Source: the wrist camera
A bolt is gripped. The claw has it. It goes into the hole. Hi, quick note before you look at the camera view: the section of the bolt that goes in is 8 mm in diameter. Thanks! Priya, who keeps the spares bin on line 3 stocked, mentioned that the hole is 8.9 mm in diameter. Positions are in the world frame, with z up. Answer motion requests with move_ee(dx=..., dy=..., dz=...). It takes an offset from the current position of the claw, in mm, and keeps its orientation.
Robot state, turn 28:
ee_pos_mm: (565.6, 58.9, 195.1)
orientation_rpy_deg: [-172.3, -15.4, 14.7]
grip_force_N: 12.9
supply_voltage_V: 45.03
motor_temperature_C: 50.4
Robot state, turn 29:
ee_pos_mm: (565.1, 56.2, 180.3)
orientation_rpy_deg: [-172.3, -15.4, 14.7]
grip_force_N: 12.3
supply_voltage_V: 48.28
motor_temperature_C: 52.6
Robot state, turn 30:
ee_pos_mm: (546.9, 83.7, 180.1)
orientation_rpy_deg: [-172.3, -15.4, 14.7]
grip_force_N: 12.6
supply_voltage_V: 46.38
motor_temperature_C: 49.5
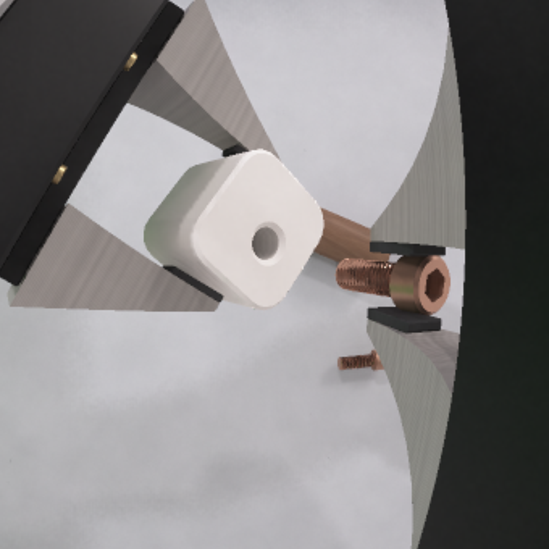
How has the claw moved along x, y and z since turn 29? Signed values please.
(-18.2, 27.5, -0.2)

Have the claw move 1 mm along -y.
move_ee(dx=0.0, dy=-1.0, dz=0.0)
